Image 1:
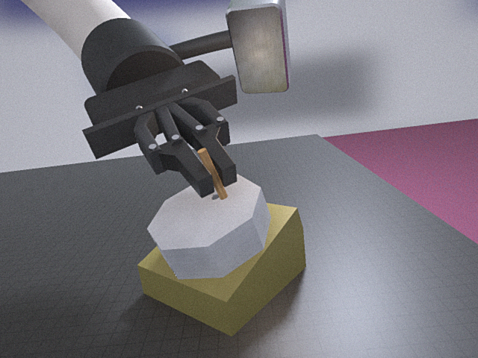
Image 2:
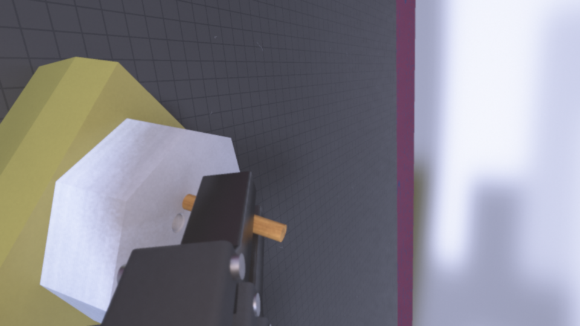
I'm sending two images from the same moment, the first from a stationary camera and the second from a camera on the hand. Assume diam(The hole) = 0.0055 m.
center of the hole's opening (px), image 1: (215, 196)
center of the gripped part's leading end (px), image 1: (223, 197)
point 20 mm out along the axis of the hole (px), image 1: (203, 169)
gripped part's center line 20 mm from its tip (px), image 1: (210, 169)
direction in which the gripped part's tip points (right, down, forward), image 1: [0.36, 0.82, 0.45]
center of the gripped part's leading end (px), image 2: (187, 201)
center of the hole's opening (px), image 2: (178, 222)
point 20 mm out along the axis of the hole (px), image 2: (235, 239)
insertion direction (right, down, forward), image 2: [-0.94, -0.19, 0.27]
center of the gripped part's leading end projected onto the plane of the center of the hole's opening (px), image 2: (186, 201)
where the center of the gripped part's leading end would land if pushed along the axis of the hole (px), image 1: (224, 197)
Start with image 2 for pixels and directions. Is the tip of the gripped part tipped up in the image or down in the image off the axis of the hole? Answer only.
up
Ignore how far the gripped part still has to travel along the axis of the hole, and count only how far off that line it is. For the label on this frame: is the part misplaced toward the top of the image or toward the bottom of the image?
Top
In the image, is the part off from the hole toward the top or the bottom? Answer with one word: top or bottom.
top
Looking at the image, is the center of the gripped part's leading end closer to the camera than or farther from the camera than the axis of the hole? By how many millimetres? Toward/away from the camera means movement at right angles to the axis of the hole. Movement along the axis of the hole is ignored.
0.3 mm farther
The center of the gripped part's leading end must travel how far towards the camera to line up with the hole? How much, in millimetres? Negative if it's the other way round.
0.3
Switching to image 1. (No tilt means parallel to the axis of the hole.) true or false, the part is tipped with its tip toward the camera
true
